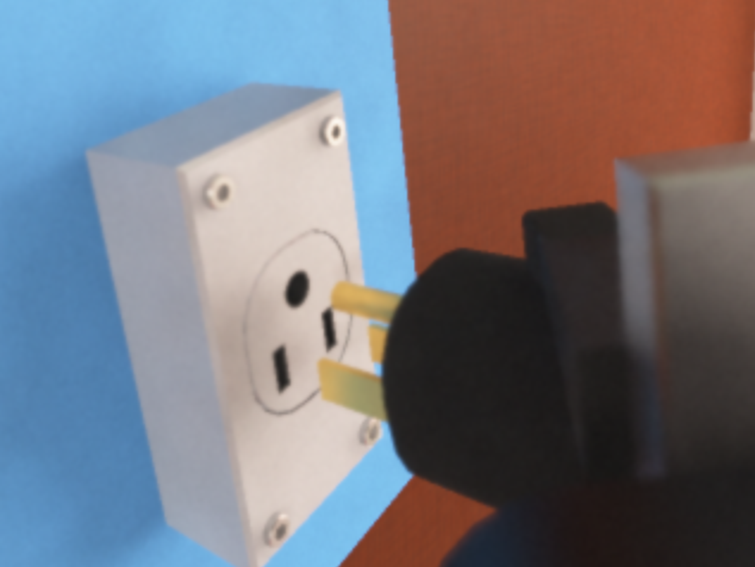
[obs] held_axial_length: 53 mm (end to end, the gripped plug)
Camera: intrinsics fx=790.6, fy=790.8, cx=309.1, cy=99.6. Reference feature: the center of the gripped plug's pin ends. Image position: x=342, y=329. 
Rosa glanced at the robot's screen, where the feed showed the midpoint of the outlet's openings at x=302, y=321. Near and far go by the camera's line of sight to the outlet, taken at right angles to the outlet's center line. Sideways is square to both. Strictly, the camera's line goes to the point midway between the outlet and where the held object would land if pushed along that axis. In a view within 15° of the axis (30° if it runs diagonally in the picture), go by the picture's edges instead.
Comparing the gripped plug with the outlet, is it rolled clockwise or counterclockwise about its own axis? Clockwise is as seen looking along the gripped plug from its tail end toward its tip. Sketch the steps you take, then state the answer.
Across its tip, its midline runs from x=336, y=281 to x=348, y=376
Matched to the outlet, that would run from x=333, y=283 to x=351, y=374
So it's rolled about 4° clockwise
Final answer: clockwise
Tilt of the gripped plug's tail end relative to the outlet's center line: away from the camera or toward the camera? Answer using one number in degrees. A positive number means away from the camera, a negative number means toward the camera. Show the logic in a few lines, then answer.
If it were straight, the gripped plug would be seen about 57° from end-on
It's seen about 52° from end-on
Its tail end leans 57 - 52 = 5° toward the camera, so its tip points away from the camera
Final answer: -5
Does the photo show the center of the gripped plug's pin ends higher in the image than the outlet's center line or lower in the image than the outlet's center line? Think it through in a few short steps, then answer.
Tip at x=342, y=329, outlet at x=302, y=321
Gap along the axis ≈ 7.4 mm
Pushed straight in, it lands at x=306, y=318
Its miss has a component of 4.5 px up in the image
Scale that way ≈ 6.28 px/mm
Offset = 4.5 / 6.28 = 0.7 mm
Final answer: higher
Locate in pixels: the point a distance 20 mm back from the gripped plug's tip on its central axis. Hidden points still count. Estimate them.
x=450, y=360
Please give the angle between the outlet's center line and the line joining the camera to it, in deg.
54
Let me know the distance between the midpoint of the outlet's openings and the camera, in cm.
13.5 cm
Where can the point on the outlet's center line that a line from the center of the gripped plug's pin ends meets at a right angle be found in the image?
x=338, y=333
